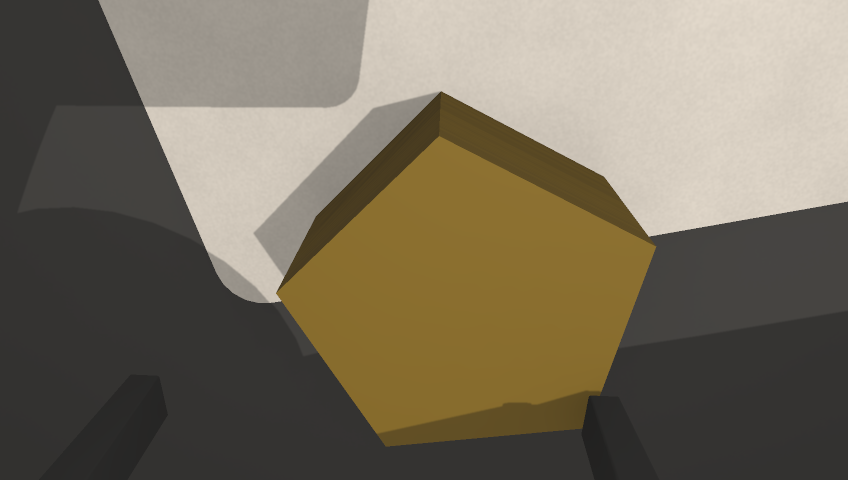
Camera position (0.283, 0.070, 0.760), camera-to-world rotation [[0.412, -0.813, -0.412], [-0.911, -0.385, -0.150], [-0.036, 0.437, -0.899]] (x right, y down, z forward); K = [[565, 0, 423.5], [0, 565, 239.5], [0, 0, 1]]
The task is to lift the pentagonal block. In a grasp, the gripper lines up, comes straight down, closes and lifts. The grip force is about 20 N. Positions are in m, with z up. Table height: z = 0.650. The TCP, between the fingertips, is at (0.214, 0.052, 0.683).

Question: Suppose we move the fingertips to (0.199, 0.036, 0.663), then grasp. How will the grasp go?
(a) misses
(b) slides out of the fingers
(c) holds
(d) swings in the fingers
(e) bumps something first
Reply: a

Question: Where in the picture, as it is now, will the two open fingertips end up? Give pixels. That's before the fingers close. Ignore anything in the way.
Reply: (260, 403) and (594, 418)
